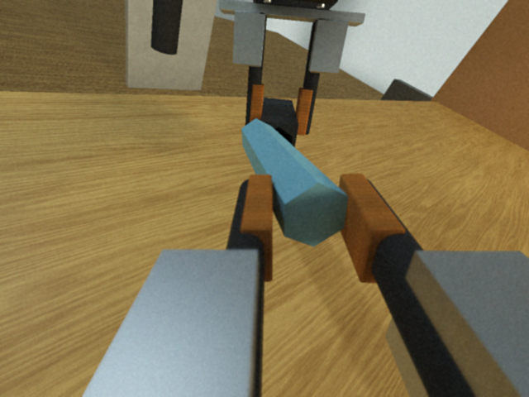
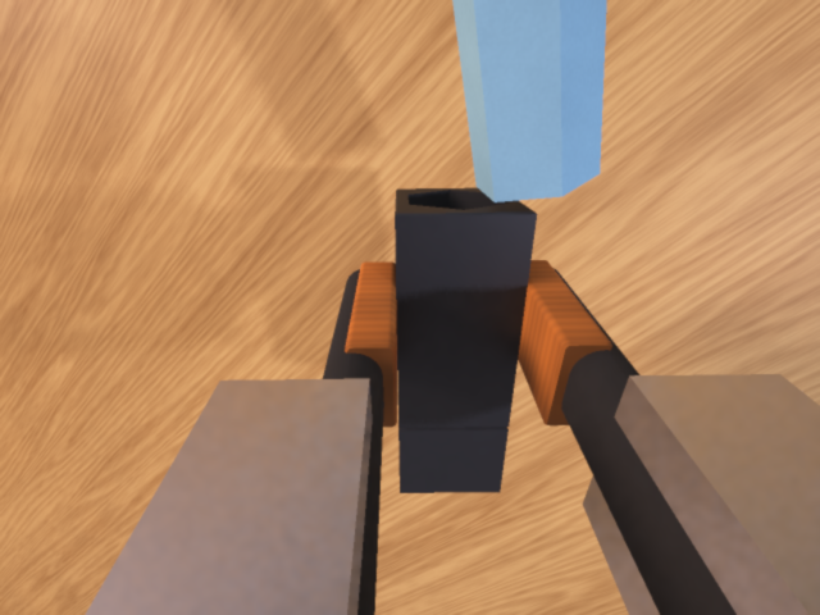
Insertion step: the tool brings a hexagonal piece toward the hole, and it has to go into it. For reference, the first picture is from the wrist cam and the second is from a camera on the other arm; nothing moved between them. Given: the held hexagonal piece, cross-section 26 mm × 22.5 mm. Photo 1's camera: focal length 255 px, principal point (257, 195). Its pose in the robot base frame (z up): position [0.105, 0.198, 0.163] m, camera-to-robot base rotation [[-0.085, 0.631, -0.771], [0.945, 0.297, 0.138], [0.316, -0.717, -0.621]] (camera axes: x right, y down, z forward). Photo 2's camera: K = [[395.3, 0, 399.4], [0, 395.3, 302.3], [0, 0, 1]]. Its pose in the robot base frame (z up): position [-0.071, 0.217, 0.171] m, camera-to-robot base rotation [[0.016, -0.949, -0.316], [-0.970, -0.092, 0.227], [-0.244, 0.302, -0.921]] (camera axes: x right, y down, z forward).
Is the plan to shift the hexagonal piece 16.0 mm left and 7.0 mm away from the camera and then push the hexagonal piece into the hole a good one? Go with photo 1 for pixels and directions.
No. That move goes the wrong way. Tilt the hexagonal piece's back end 13° left and 7° away from the camera, pivoting on its tip. Roll it 7° clockwise, as seen from its back end. Shift the hexagonal piece 16.0 mm right and 7.0 mm away from the camera. Then slide it straight in.
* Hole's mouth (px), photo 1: (277, 143)
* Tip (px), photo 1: (256, 136)
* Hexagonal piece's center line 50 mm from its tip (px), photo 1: (271, 156)
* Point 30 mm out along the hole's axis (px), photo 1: (277, 159)
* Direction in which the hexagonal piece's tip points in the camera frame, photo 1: [-0.18, -0.44, 0.88]
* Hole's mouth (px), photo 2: (455, 198)
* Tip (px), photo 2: (534, 180)
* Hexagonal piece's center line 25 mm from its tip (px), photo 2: (527, 49)
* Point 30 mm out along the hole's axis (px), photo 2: (462, 52)
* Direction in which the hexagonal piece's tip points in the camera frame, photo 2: [0.23, 0.82, 0.52]
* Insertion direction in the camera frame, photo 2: [0.01, 0.91, 0.42]
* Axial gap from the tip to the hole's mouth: 4.8 mm
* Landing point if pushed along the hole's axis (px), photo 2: (531, 202)
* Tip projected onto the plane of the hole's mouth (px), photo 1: (257, 133)
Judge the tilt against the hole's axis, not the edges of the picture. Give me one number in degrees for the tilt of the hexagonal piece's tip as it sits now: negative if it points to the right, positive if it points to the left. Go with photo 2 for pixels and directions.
-10°
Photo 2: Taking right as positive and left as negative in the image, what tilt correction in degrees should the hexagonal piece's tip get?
-10°
